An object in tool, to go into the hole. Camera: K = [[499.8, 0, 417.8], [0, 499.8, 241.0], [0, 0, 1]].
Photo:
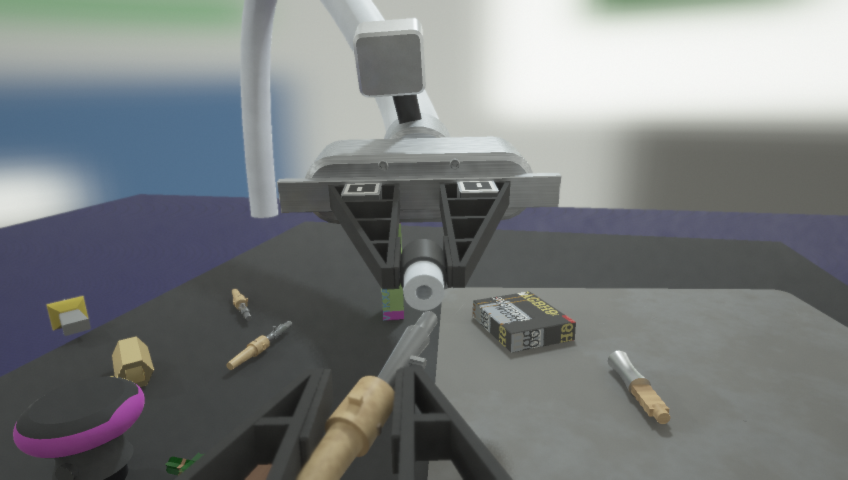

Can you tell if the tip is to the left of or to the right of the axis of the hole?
Right
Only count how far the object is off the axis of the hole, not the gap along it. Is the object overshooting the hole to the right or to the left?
right
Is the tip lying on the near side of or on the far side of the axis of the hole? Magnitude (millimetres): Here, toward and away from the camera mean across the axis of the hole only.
Near side, 4.5 mm
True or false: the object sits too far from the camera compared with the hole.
False
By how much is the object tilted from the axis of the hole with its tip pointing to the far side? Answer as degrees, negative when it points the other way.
-1
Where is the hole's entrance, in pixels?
(424, 292)
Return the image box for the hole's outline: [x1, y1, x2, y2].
[415, 285, 432, 300]
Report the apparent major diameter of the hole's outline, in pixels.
16 px
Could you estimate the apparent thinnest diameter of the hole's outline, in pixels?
14 px
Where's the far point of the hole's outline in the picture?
(424, 300)
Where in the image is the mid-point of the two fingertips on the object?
(364, 383)
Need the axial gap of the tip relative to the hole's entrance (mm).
21.6 mm
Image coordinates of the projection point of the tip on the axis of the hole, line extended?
(425, 332)
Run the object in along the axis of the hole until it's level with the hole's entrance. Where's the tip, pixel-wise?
(427, 279)
